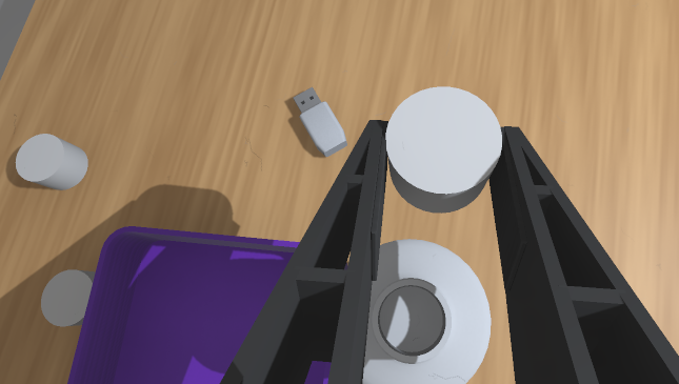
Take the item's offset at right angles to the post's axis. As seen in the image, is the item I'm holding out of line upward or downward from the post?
upward
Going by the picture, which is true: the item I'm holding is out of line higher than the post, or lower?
higher
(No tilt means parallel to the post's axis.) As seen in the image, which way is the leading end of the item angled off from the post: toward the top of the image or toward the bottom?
bottom
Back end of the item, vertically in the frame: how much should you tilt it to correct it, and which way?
2°, down
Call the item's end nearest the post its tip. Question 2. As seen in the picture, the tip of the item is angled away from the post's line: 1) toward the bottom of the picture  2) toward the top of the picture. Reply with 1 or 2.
1
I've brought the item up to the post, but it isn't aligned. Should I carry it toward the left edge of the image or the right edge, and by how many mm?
The left edge, 8 mm
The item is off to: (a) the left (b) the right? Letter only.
b
